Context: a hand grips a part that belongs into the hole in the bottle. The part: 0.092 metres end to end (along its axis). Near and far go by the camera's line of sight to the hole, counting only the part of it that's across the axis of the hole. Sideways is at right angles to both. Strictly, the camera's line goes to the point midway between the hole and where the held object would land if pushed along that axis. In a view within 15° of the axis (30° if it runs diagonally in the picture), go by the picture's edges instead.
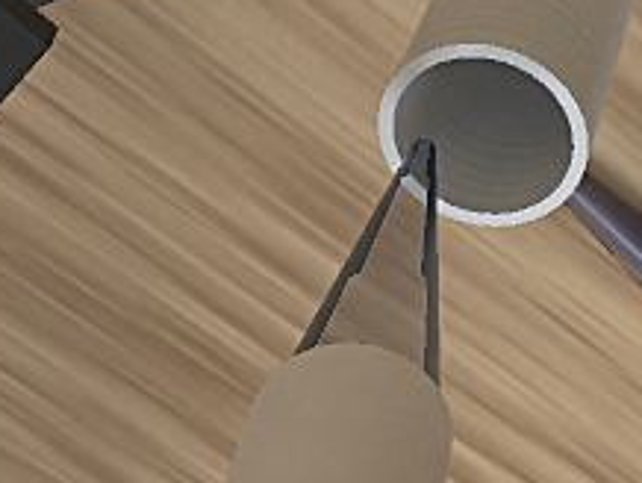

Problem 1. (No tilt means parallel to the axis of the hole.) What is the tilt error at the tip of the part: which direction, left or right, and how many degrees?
Left, 3.7°
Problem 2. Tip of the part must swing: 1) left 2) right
2
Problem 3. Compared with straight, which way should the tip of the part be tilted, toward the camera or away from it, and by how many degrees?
Toward the camera, 12.0°
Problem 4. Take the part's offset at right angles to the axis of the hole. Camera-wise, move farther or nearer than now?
Nearer
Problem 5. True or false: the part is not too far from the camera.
False
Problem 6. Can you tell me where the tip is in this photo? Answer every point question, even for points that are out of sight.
[423, 150]
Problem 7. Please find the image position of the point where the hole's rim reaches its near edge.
[514, 65]
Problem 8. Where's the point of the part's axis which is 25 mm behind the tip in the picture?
[396, 256]
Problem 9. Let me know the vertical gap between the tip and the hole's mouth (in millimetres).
2.4 mm
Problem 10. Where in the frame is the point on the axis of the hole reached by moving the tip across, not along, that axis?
[478, 150]
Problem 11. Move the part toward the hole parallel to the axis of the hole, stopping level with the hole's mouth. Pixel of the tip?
[428, 137]
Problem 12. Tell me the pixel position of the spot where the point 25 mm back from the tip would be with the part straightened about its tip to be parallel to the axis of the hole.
[355, 300]
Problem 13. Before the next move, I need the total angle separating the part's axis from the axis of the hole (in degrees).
12.5°
